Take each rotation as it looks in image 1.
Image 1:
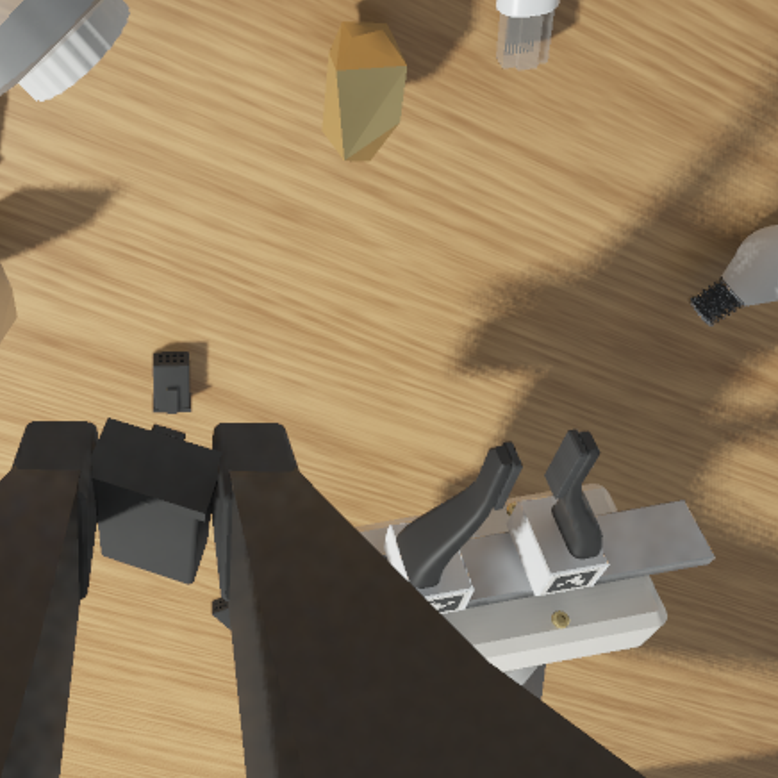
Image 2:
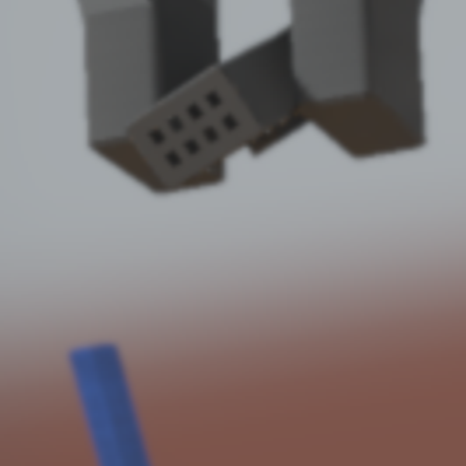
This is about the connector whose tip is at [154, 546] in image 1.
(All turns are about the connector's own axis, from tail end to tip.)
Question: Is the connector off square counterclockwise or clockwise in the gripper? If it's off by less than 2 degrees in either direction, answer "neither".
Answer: clockwise

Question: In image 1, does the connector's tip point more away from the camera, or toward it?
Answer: away
